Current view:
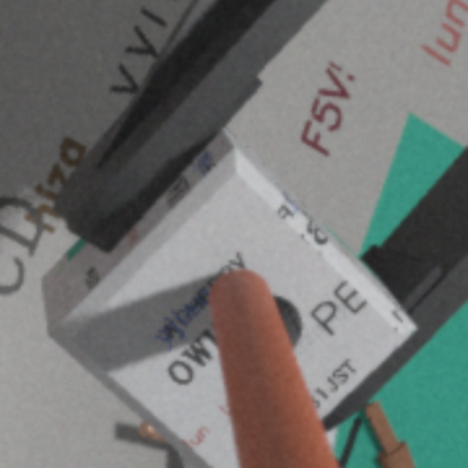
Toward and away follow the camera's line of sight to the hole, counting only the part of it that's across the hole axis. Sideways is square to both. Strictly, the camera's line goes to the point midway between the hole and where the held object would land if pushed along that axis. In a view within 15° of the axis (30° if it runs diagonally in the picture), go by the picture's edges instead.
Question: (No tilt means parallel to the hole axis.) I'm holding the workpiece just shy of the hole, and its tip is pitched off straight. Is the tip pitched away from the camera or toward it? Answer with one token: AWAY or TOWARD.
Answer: AWAY
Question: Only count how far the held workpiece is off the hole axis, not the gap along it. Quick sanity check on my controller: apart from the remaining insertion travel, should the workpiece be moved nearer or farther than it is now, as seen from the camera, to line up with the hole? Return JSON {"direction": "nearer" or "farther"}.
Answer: {"direction": "farther"}
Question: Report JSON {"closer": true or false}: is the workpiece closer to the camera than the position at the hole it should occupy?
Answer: {"closer": true}
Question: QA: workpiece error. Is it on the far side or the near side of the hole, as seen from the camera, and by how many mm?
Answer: Near side, 6 mm
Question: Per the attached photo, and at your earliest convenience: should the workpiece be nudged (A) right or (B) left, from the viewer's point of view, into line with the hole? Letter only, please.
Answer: A
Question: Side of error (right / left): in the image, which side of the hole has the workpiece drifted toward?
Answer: Left
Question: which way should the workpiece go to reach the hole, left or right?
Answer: right
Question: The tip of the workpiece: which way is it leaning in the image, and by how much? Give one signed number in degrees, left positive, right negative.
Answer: -2°
